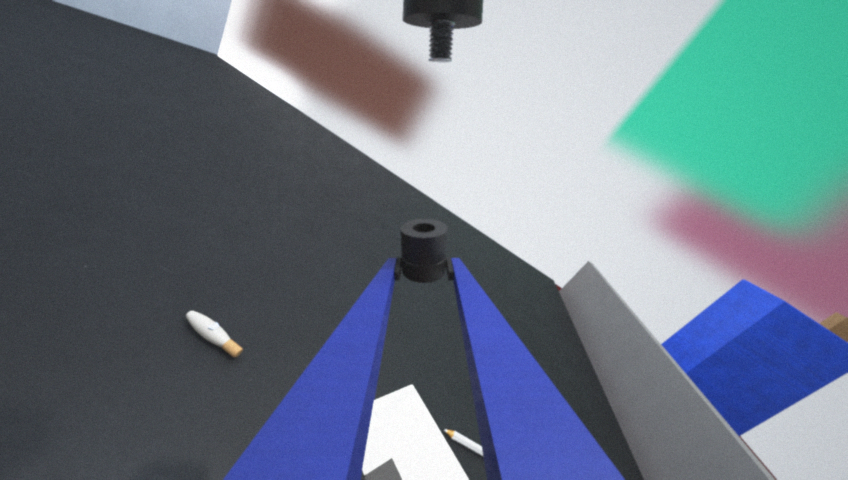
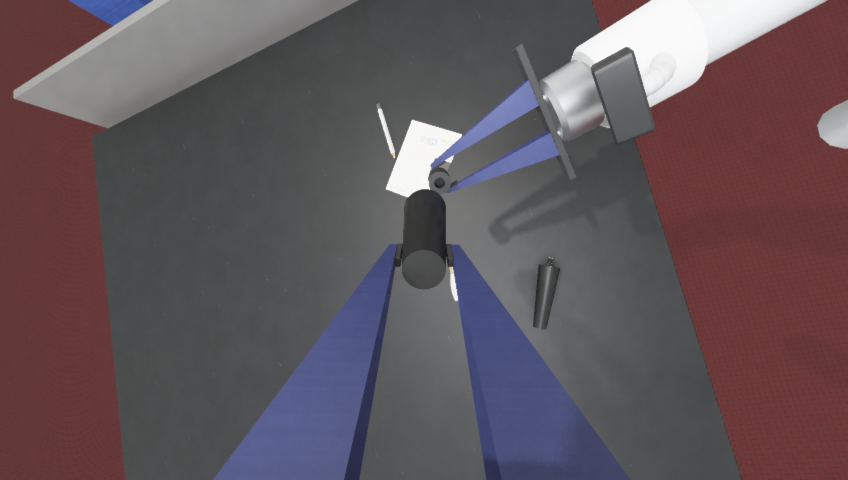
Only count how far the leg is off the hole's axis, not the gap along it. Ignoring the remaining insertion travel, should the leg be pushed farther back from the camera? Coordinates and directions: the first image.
No.
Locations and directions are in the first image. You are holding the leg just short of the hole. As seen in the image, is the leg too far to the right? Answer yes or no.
Yes
